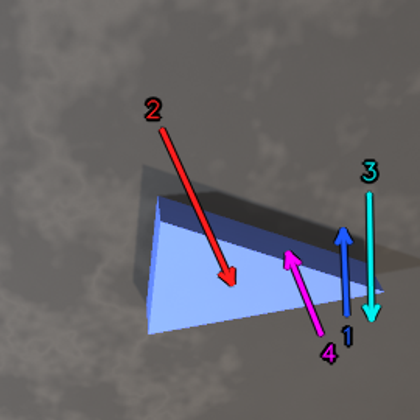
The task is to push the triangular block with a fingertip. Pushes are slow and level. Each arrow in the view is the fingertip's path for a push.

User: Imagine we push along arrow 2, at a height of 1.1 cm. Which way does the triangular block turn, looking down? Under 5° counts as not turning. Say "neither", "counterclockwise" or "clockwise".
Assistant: counterclockwise
